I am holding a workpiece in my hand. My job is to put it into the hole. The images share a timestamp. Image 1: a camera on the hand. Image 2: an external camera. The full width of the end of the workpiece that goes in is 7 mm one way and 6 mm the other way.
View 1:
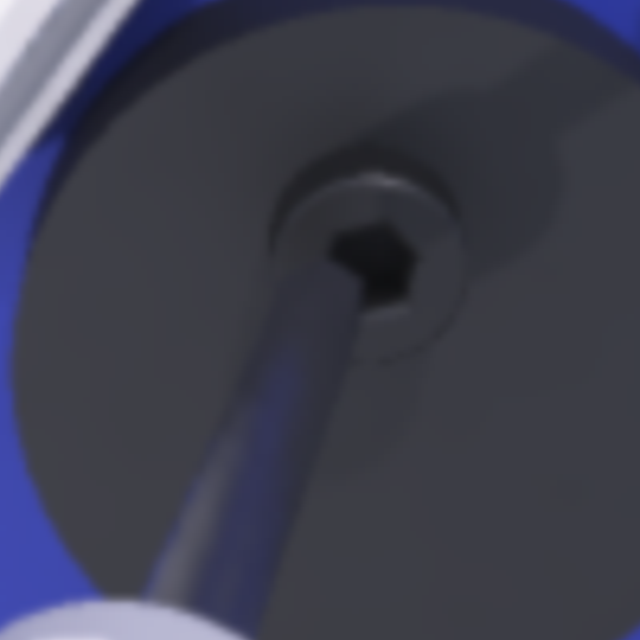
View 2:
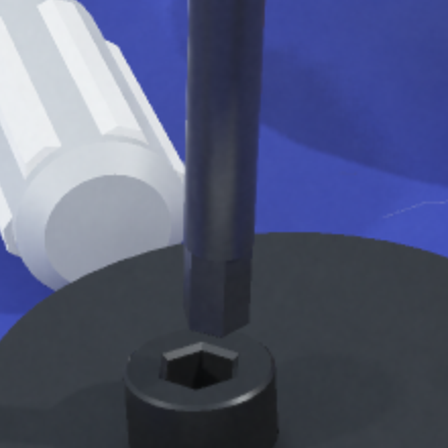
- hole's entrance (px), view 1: [370, 272]
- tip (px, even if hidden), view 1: [323, 298]
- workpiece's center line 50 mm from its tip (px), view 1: [221, 560]
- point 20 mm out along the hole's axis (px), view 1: [382, 367]
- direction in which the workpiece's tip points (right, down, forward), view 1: [0.18, -0.44, 0.88]
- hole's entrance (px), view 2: [199, 365]
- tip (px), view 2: [215, 318]
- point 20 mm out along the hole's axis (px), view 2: [188, 194]
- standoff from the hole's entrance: 8 mm
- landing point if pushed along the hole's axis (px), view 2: [219, 382]
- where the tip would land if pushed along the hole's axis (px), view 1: [320, 264]
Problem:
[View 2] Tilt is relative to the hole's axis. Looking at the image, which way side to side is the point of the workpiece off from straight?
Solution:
Left
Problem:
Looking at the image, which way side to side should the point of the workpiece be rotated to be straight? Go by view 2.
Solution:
Right
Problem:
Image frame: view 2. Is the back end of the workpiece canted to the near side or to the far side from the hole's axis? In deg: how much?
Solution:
near side, 8.0°
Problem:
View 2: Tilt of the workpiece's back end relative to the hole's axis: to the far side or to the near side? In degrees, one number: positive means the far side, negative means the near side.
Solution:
-8.0
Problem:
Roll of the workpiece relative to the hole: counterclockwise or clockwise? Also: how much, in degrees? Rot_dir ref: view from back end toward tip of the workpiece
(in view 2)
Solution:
counterclockwise, 14.0°
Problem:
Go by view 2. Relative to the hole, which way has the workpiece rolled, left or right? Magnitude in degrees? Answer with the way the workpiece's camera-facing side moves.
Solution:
right, 14.0°
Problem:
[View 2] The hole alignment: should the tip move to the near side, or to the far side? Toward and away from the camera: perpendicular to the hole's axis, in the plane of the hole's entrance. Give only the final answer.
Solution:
far side
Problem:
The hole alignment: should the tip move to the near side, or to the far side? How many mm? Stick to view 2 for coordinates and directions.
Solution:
far side, 4 mm
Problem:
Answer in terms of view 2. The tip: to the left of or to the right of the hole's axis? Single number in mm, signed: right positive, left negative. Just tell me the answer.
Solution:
2
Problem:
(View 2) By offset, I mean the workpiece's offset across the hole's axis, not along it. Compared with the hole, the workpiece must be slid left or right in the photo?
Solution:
Left
